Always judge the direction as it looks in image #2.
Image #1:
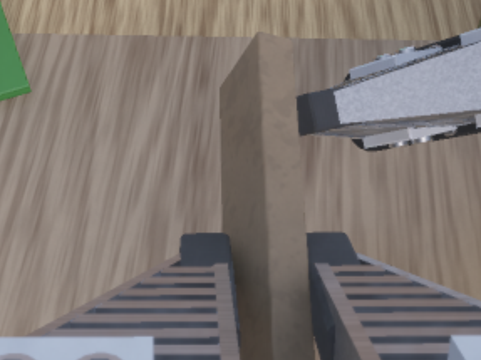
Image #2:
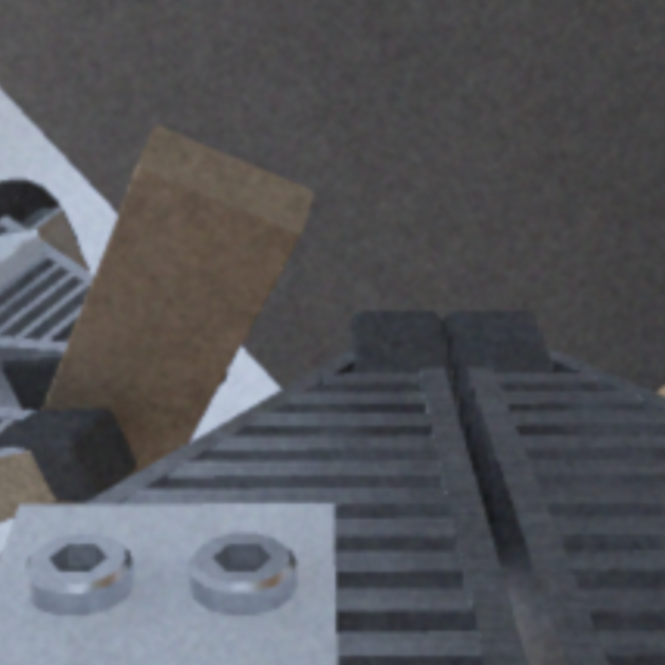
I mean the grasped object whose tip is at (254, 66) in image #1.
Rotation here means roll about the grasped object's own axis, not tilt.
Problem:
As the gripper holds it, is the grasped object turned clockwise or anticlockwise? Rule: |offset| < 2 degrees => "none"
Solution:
anticlockwise
